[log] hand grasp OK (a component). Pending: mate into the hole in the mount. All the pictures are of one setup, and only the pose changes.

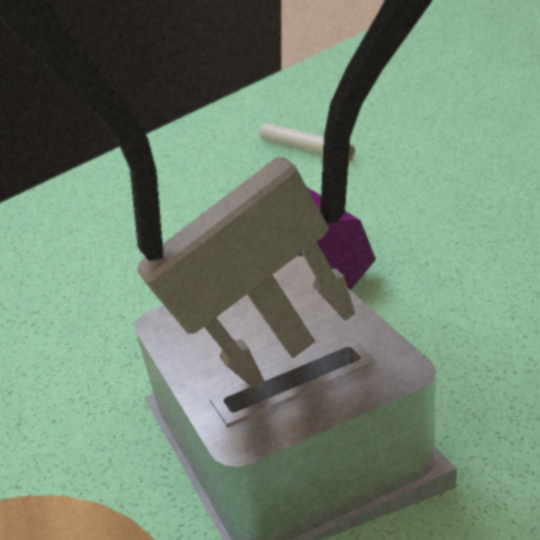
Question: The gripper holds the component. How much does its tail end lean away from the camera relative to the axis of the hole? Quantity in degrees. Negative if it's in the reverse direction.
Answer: -10
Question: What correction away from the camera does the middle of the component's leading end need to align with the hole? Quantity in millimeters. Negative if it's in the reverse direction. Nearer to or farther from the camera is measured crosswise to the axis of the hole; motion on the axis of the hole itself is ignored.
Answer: -4.9
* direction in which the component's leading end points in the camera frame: [0.46, 0.59, 0.67]

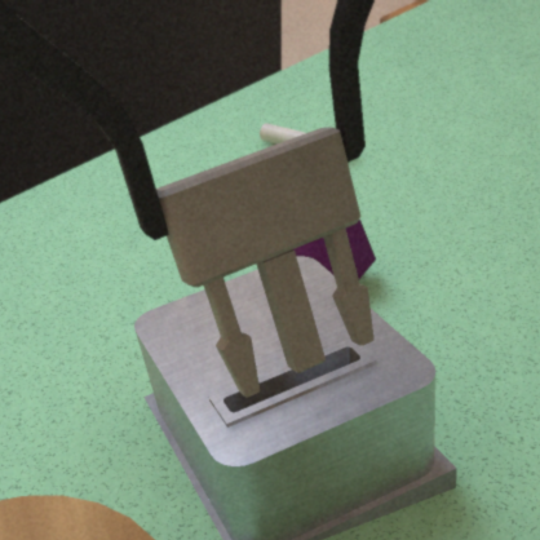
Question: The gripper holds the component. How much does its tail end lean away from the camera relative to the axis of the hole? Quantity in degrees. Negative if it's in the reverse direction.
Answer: 17
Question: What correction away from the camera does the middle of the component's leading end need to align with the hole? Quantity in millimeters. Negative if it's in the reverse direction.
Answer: 15.3
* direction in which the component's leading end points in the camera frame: [0.30, 0.89, 0.34]

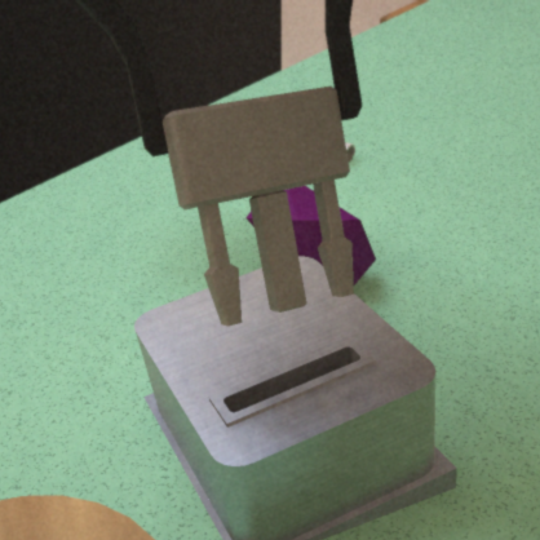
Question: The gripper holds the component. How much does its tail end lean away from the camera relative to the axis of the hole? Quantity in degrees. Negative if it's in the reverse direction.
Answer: 27
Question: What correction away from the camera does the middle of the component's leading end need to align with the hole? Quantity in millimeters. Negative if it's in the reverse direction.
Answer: 2.6
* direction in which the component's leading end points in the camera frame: [0.20, 0.96, 0.18]

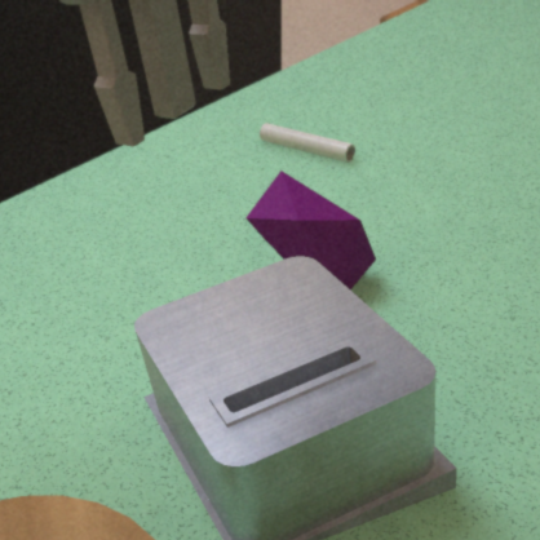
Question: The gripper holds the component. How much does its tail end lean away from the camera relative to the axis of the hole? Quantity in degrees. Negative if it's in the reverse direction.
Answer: -1
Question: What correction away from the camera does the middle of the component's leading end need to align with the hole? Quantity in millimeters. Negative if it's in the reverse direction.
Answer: -7.4
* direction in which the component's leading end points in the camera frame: [0.16, 0.77, 0.62]

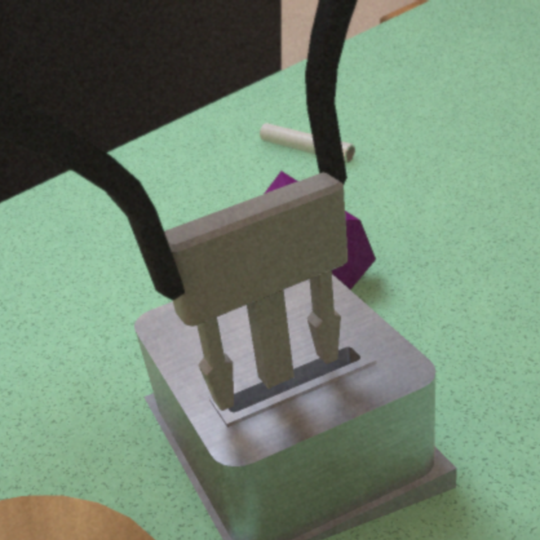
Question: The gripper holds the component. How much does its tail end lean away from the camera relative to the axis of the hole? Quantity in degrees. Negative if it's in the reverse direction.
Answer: -1
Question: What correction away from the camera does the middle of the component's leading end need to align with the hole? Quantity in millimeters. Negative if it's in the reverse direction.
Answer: 6.0
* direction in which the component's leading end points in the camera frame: [0.15, 0.77, 0.63]

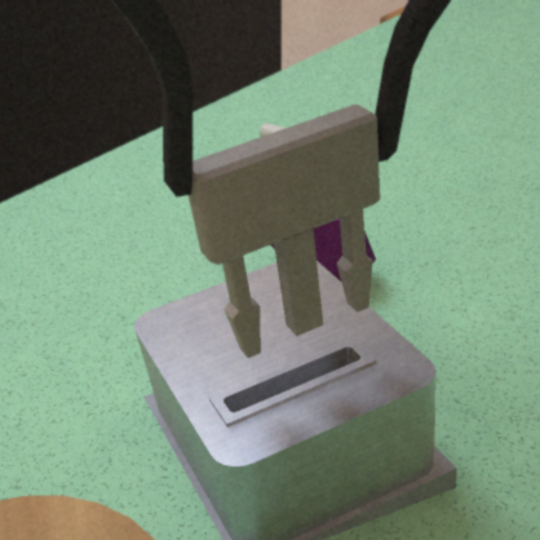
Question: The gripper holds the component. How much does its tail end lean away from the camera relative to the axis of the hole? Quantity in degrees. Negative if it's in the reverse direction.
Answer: -1
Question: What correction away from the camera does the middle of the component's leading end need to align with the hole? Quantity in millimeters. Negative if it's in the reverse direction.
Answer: 3.6
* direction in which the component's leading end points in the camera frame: [0.17, 0.76, 0.62]

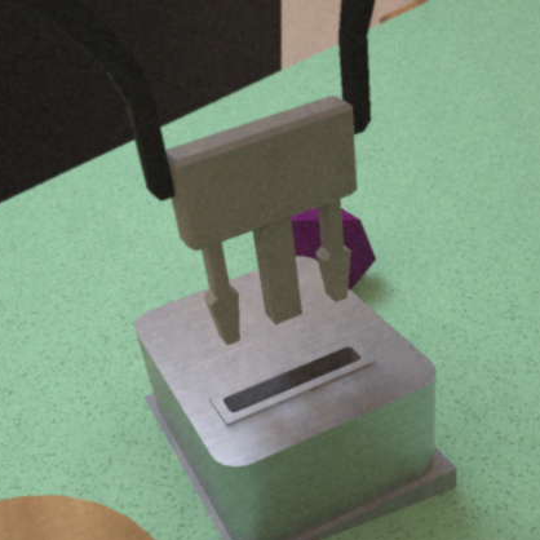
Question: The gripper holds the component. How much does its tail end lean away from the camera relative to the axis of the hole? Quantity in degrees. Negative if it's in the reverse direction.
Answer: 0
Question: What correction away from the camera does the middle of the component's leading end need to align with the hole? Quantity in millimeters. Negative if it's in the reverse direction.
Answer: 0.0
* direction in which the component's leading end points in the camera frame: [0.16, 0.78, 0.61]

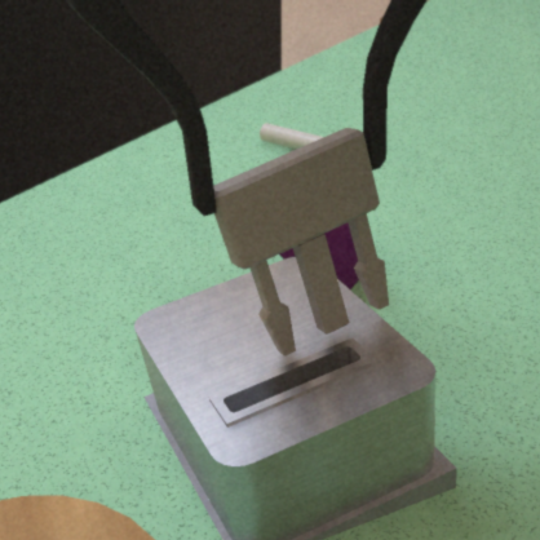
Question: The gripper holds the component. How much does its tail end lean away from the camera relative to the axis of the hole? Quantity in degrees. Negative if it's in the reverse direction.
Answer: 9
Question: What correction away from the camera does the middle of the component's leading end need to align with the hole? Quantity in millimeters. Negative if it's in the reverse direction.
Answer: -14.2
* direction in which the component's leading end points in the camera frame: [0.31, 0.84, 0.45]
